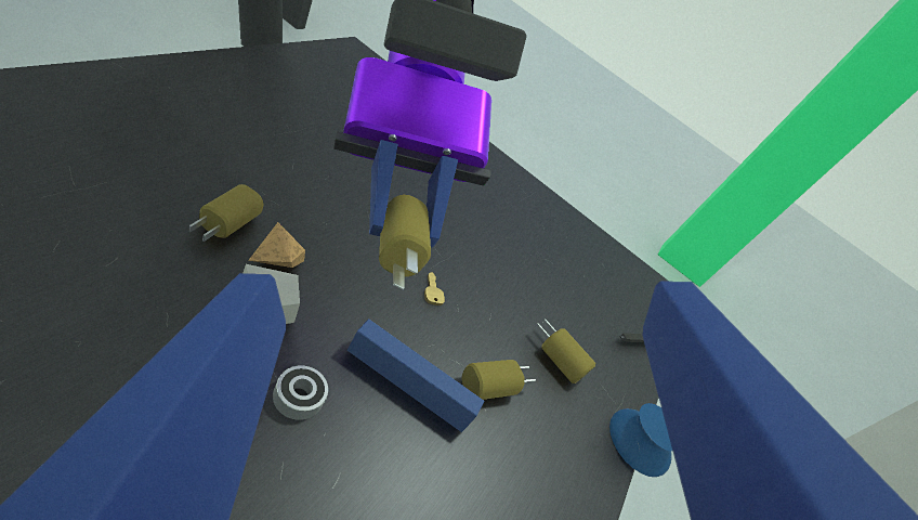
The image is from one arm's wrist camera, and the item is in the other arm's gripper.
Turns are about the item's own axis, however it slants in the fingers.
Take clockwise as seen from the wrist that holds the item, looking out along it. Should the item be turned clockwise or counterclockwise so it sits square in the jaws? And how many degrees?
18 deg clockwise
